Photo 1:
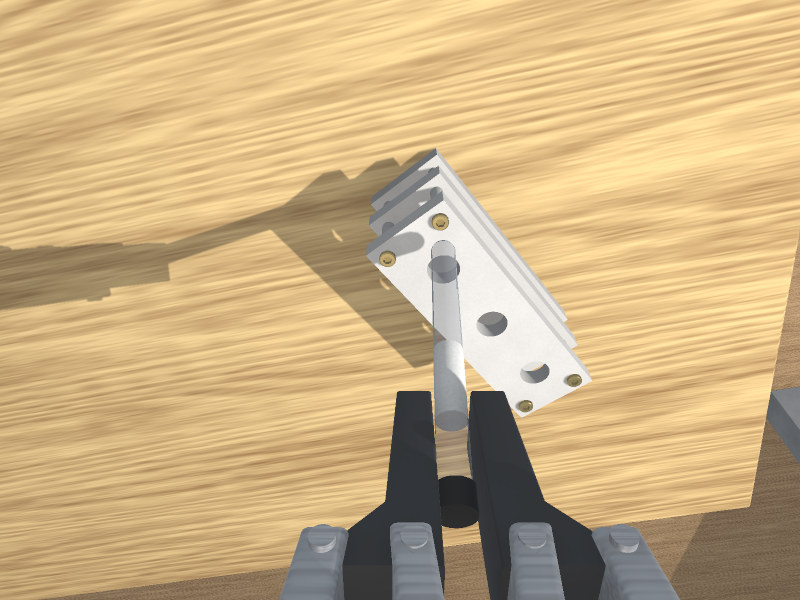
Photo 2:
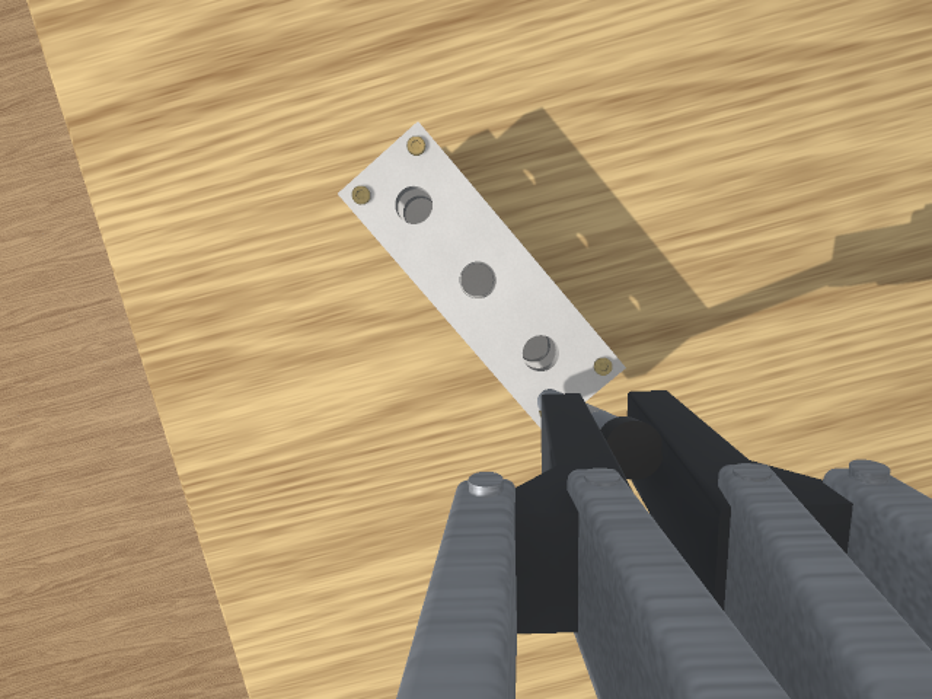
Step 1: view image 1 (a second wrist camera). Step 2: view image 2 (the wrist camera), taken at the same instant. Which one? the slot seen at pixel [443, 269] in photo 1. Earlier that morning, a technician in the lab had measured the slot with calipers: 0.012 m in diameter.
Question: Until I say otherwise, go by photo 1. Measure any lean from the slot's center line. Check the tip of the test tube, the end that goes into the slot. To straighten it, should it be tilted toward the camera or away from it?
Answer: Away from it
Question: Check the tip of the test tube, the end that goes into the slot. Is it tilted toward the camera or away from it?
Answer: Toward the camera
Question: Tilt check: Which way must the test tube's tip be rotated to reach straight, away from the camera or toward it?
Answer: The tip must be rotated 6° away from the camera.
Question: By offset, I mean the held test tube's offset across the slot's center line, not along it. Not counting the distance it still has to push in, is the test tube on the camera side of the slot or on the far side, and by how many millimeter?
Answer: On the camera side, 14.2 mm.
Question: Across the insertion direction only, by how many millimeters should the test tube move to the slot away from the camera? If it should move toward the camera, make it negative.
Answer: +14.2 mm
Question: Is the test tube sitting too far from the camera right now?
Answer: No
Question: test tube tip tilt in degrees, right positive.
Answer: 2
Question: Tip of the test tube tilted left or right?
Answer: Right
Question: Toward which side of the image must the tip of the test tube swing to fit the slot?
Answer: Left
